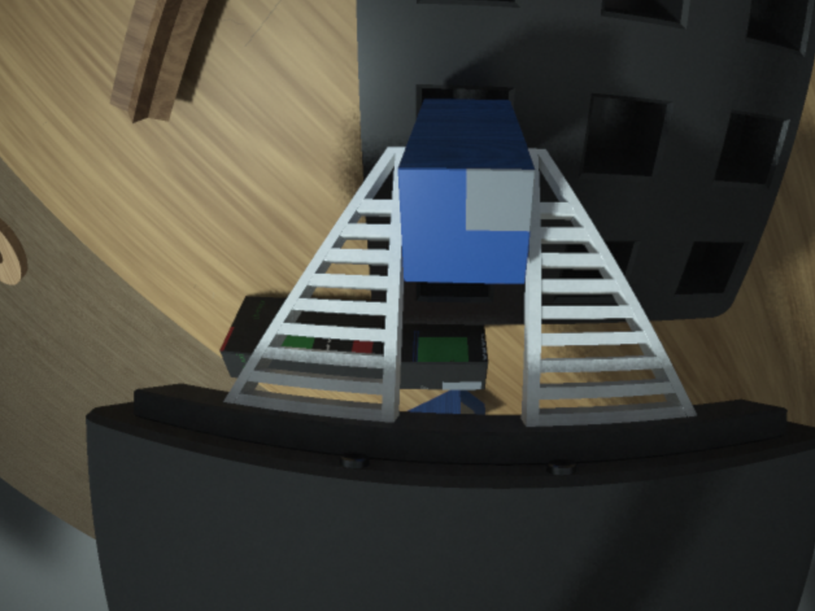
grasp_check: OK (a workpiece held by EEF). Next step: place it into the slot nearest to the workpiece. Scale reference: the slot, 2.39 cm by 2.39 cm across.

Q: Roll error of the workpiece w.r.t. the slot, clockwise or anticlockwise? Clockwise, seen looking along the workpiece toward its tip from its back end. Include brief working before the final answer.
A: Across its tip, its midline runs from [425, 139] to [508, 140]
Matched to the slot, that would run from [425, 137] to [508, 141]
So it's rolled about 2° anticlockwise
=> anticlockwise

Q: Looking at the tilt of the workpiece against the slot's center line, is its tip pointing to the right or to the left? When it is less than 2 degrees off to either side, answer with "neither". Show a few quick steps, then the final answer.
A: Tip at [466, 139]
30 mm back along its center line: [466, 186]
If it were straight, that would be at [475, 194]
The difference has a component of 7.8 px to the left
At about 5.08 px/mm, that's 7.8 / 5.08 = 1.5 mm
Its back end leans asin(1.5 / 30) = 3° that way, so its tip points to the right
=> right

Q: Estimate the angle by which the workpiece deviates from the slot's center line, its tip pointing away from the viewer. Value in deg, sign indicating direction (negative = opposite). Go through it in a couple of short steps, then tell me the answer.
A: Tip at [466, 139]
30 mm back along its center line: [466, 186]
If it were straight, that would be at [475, 194]
The difference has a component of 8.4 px toward the viewer
At about 4.52 px/mm, that's 8.4 / 4.52 = 1.9 mm
Its back end leans asin(1.9 / 30) = 4° that way, so its tip points away from the viewer
=> 4

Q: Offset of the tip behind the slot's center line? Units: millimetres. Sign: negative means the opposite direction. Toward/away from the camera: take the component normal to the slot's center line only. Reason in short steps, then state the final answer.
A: Tip at [466, 139], slot at [464, 131]
Gap along the axis ≈ 11.1 mm
Pushed straight in, it lands at [464, 125]
Its miss has a component of 6.2 px toward the viewer
Scale that way ≈ 3.37 px/mm
Offset = 6.2 / 3.37 = 1.8 mm
=> -1.8

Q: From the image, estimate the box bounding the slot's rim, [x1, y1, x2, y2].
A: [420, 89, 509, 171]

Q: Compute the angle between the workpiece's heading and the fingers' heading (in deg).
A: 49 degrees

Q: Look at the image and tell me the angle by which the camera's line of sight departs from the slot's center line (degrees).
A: 20 degrees

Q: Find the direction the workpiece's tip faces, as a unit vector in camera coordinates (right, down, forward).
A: [0.08, -0.47, 0.88]

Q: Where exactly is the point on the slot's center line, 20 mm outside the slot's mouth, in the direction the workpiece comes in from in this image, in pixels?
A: [468, 160]
